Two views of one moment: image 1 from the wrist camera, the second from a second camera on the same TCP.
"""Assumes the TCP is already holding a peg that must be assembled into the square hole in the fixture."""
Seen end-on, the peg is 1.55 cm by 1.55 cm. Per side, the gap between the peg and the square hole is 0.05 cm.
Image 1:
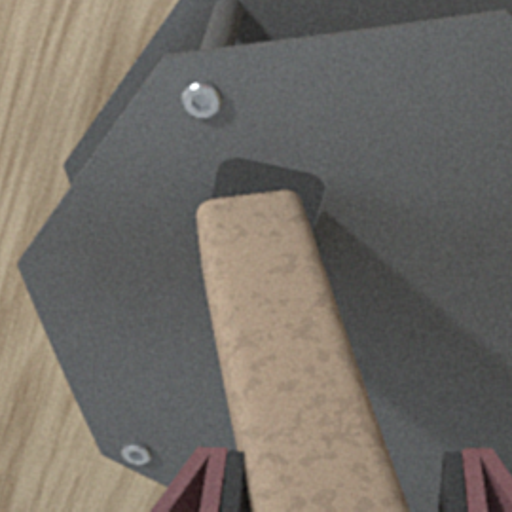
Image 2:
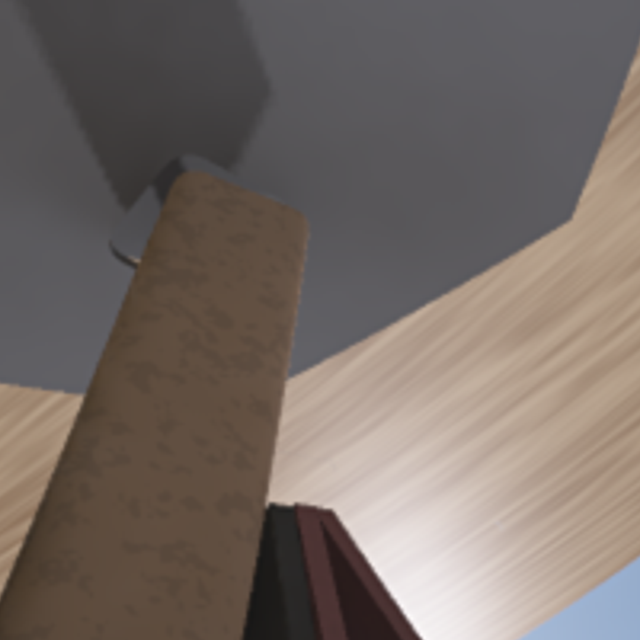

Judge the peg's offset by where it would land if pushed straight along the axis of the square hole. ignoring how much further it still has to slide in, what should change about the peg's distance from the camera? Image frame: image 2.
make it farther
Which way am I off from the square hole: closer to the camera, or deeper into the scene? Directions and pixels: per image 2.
Closer to the camera.
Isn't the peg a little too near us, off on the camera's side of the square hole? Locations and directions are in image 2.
Yes
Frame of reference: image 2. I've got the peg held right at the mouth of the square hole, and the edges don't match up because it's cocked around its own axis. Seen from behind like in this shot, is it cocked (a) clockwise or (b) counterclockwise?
b
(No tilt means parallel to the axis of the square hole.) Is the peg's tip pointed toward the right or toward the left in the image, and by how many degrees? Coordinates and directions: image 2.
Toward the right, 11.6°
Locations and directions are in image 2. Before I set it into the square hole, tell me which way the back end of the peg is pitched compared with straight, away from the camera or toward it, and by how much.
Toward the camera by 8.2°
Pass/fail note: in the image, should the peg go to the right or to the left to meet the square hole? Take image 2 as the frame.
To the left
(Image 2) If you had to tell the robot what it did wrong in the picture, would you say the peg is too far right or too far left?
I'd say it's too far right.
